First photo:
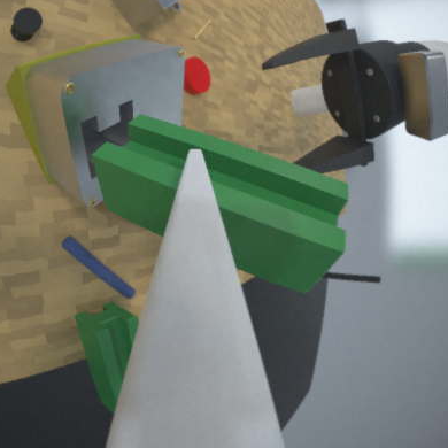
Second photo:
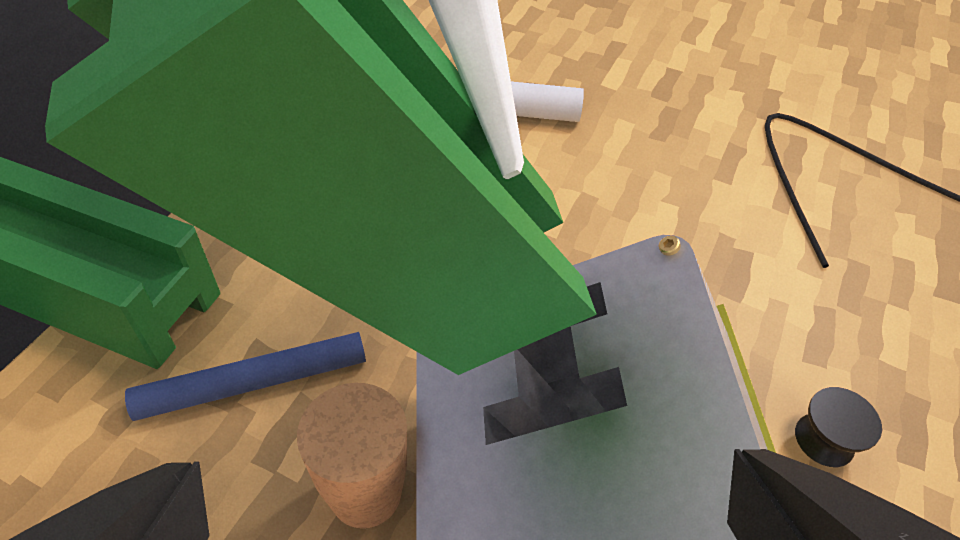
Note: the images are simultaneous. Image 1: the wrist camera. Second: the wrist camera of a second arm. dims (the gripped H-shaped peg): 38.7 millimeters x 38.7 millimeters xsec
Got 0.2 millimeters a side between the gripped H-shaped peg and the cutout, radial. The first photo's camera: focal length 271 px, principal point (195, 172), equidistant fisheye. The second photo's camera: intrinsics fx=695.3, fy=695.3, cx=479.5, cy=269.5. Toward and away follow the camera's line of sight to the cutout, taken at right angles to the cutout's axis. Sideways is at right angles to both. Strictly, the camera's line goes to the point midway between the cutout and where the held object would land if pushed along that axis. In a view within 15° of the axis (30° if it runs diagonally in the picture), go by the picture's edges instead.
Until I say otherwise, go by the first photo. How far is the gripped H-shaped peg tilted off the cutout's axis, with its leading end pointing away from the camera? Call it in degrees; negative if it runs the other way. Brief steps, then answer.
If it were straight, the gripped H-shaped peg would be seen about 50° from end-on
It's seen about 58° from end-on
Its rear end leans 58 - 50 = 8° away from the camera, so its leading end points toward the camera
=> -8
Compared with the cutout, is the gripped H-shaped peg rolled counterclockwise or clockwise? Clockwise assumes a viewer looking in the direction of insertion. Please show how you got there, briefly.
Across its leading end, its midline runs from (99, 182) to (139, 143)
Matched to the cutout, that would run from (98, 180) to (139, 145)
So it's rolled about 5° counterclockwise
=> counterclockwise
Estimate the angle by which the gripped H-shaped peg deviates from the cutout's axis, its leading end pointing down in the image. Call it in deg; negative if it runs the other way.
6
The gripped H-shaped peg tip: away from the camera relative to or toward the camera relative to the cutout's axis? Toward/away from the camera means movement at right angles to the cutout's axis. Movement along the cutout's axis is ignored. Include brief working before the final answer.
The first photo: leading end at (120, 161), cutout at (111, 139)
The second photo: leading end at (508, 282), cutout at (545, 360)
Let g be the gap along the axis, d the offset away from the first photo's camera, and s the offset downward in the first photo
s ≈ 8.6 mm
In the first photo it looks 9.7 mm out along the axis: 0.73 g + 0.69 d - 0.02 s = 9.7
In the second photo it looks 6.0 mm across the axis (right is positive): -0.96 d - 0.28 s = 6.0
Solving: g = 21.8 mm, d = -8.8 mm
=> toward
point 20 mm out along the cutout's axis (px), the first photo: (134, 150)
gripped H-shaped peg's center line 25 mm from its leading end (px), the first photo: (160, 177)
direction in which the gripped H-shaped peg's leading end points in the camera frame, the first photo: [-0.90, -0.33, 0.28]
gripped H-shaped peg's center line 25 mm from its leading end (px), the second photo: (462, 242)
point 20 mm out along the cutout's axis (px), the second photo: (514, 325)
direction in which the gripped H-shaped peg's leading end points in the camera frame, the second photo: [0.46, 0.40, 0.79]
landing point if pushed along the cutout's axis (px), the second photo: (541, 323)
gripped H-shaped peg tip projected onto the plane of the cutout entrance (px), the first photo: (95, 147)
